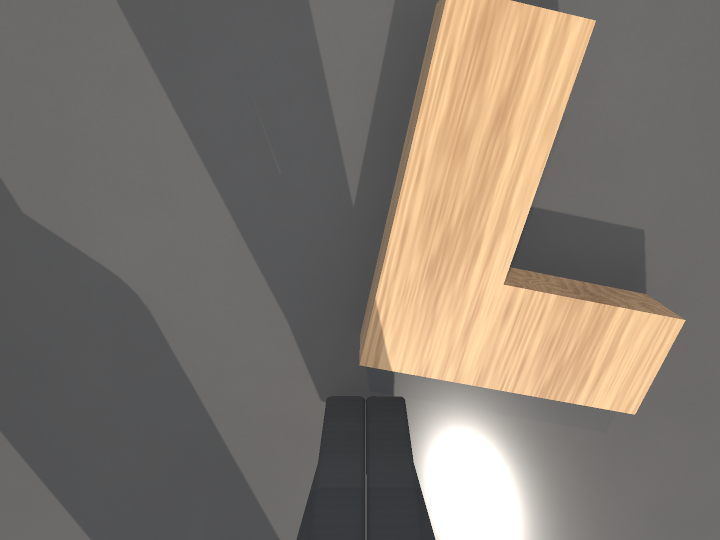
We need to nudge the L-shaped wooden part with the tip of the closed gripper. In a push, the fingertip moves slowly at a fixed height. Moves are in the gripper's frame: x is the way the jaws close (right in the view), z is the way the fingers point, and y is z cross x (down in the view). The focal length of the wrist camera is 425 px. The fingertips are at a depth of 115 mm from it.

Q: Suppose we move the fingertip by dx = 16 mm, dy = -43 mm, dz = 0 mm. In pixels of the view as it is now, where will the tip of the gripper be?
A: (433, 270)

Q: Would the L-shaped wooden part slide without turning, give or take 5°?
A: No.
